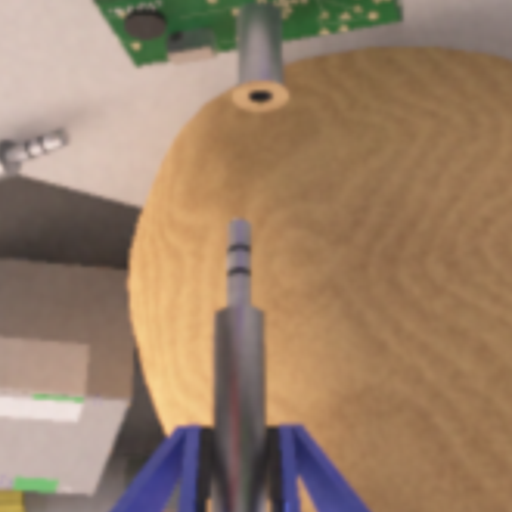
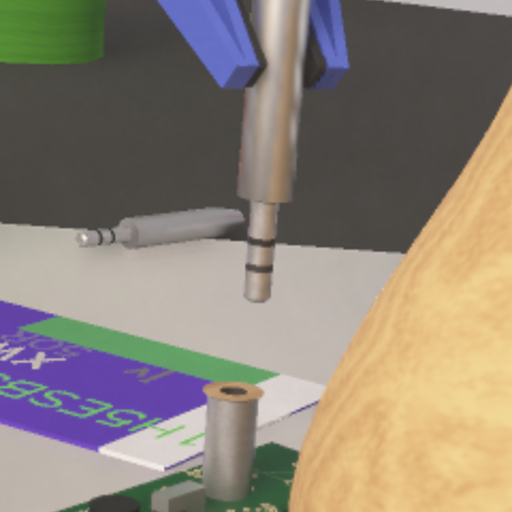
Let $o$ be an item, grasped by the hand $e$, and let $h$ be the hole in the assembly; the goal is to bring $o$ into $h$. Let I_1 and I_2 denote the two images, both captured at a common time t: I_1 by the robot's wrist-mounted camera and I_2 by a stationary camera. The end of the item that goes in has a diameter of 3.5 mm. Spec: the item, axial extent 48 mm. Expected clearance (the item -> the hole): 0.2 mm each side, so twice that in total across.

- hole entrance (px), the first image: (260, 96)
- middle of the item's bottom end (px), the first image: (239, 222)
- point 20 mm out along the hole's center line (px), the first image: (261, 219)
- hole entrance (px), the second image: (233, 391)
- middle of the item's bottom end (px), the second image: (256, 300)
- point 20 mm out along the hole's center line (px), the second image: (243, 251)
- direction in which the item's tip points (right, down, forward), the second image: [-0.13, 0.95, 0.29]
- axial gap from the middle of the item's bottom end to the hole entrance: 15.8 mm
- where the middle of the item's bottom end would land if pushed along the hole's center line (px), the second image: (248, 413)
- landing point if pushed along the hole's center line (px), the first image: (240, 127)
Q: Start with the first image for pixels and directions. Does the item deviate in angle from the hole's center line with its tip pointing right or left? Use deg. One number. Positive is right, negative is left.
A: -0.4
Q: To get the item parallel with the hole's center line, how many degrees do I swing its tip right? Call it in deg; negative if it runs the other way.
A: 0.4
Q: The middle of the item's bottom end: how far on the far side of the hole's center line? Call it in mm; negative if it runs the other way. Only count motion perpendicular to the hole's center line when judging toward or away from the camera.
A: 8.9
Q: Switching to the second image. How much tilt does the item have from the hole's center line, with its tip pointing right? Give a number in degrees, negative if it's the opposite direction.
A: -0.5
